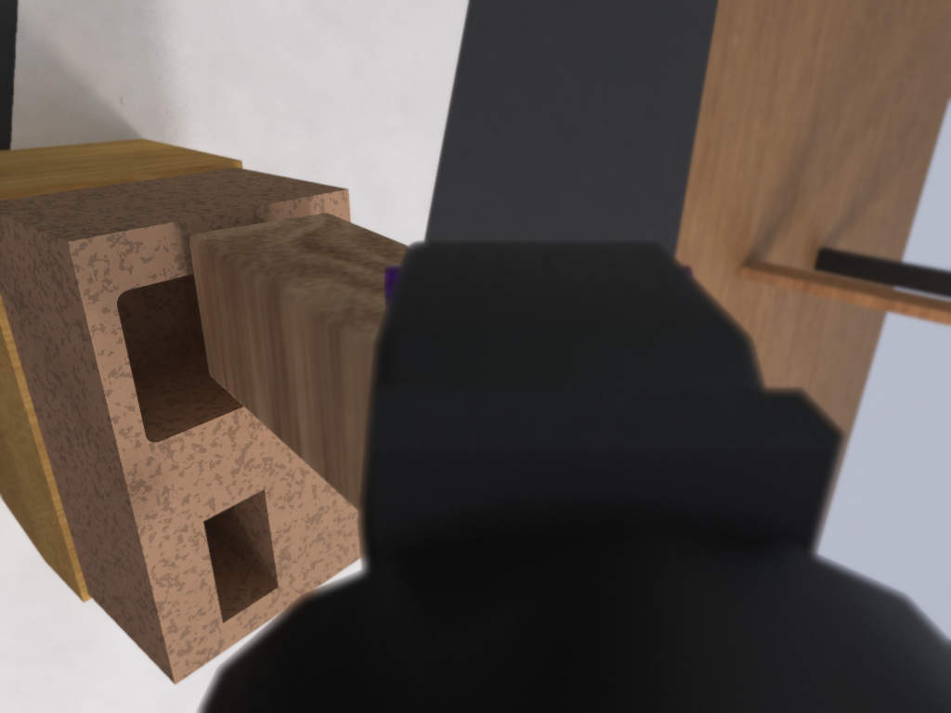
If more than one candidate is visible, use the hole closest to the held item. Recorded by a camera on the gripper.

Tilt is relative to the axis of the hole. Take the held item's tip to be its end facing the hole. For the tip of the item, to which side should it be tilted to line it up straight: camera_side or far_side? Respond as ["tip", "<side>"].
["tip", "camera_side"]
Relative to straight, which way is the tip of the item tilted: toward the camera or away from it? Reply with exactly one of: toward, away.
away
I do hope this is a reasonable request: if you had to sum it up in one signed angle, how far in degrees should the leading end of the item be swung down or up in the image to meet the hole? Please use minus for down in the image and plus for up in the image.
-7.1°
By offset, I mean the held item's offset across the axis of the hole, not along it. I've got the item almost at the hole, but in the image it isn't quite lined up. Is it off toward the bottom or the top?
top
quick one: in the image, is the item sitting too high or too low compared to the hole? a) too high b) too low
a
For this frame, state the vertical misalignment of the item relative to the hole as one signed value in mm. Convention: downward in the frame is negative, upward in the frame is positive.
+19 mm
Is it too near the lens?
No
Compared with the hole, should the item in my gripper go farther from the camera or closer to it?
It should go closer to the camera.
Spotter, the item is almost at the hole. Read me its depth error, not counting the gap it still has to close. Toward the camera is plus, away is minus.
-5 mm
